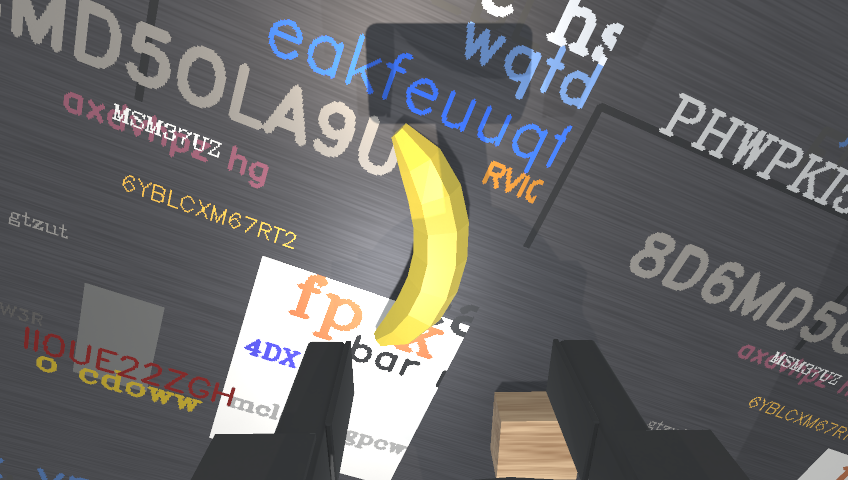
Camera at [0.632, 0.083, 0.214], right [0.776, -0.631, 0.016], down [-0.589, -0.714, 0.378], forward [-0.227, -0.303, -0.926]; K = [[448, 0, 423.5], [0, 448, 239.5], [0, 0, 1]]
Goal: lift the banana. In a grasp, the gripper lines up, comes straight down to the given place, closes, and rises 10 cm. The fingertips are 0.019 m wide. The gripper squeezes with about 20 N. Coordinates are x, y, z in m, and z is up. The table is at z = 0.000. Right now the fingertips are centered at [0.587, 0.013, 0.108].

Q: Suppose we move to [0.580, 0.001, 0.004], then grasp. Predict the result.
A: It's held firmly, and lifts cleanly.

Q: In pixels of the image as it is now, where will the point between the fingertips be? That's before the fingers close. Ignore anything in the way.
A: [439, 258]
